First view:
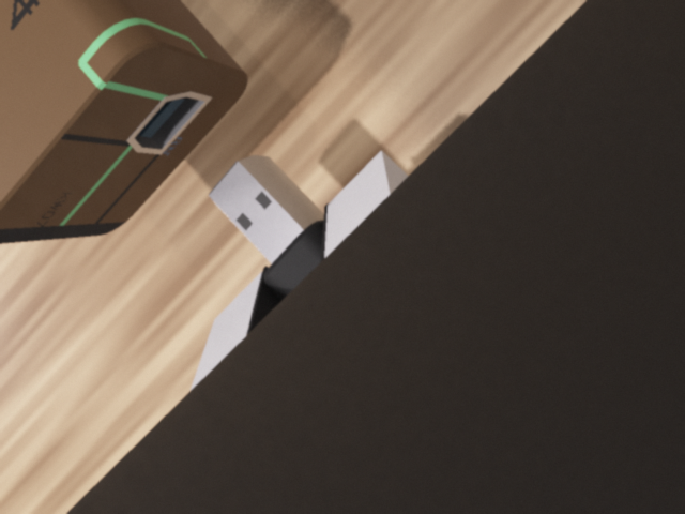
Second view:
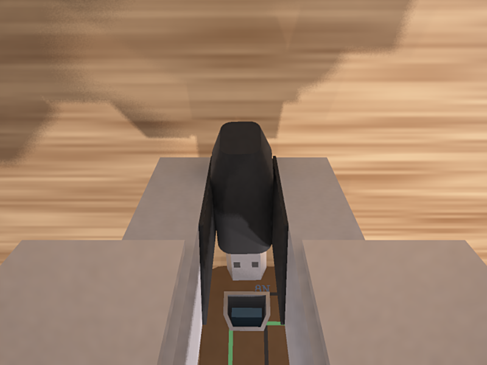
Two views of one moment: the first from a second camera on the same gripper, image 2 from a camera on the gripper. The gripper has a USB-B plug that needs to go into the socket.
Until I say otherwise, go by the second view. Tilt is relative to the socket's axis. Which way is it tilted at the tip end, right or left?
right
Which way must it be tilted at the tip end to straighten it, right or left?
left
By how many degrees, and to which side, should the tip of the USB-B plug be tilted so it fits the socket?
2.5° to the left
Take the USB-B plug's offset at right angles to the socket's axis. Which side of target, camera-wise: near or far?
Far.
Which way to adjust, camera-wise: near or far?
Near.
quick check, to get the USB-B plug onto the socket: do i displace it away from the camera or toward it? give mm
toward the camera, 5 mm
